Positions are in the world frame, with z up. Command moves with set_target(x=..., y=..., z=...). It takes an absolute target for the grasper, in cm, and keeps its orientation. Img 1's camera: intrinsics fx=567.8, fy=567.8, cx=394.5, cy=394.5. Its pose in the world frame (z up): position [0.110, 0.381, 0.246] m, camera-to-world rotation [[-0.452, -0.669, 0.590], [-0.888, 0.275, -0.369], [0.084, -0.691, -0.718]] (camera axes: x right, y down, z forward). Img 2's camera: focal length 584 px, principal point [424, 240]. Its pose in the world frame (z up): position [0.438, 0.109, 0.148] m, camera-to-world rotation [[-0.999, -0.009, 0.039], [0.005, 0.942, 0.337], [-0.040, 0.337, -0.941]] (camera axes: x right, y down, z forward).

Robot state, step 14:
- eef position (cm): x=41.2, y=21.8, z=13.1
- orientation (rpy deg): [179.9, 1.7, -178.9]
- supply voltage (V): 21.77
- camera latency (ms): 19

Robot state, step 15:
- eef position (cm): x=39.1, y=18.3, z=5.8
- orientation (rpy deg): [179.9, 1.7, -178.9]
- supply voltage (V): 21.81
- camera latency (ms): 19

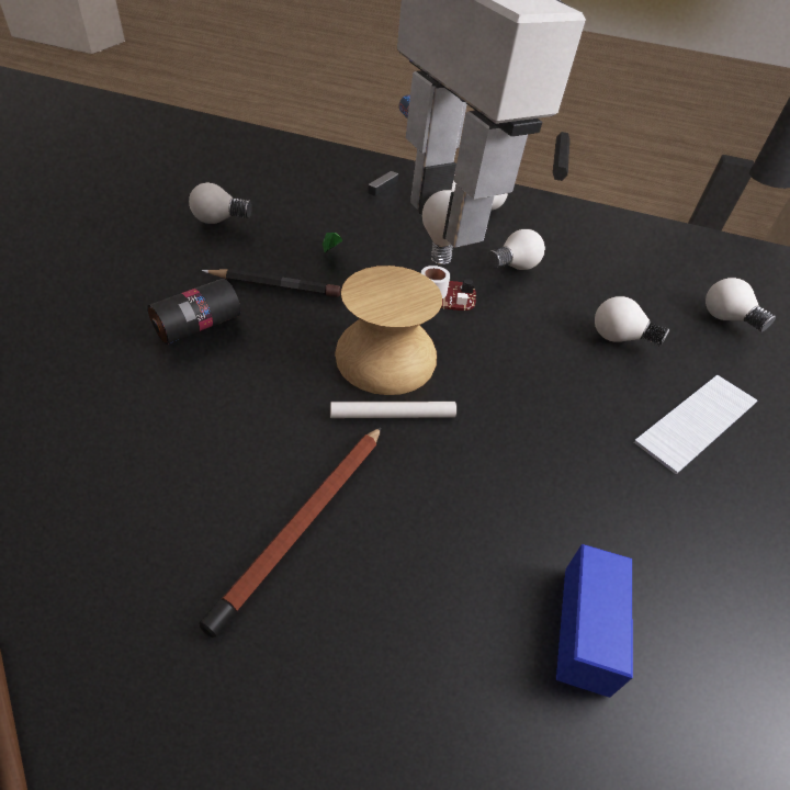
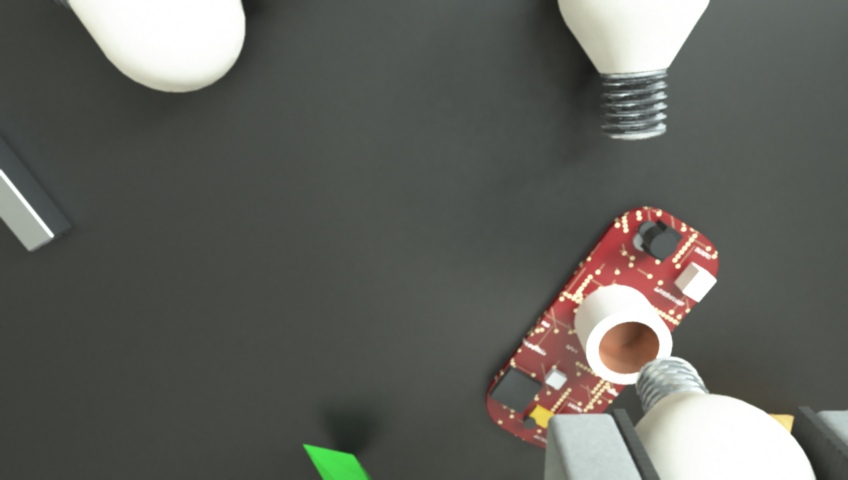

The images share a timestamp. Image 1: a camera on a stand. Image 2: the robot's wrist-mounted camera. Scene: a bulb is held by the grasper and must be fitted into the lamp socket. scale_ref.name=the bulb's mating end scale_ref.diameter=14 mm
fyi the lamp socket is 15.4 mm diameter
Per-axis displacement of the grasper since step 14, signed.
x=-2.1, y=-3.5, z=-7.3
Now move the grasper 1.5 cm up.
set_target(x=39.1, y=18.3, z=7.3)
